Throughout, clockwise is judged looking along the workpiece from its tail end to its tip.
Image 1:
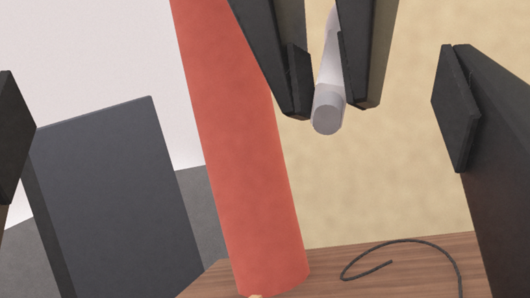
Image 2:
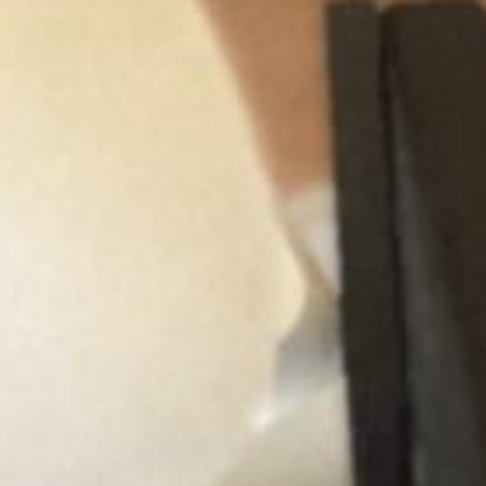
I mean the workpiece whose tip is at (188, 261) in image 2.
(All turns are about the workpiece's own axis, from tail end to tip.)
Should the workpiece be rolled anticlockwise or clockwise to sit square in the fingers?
clockwise

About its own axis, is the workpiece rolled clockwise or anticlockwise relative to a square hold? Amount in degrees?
anticlockwise, 26°
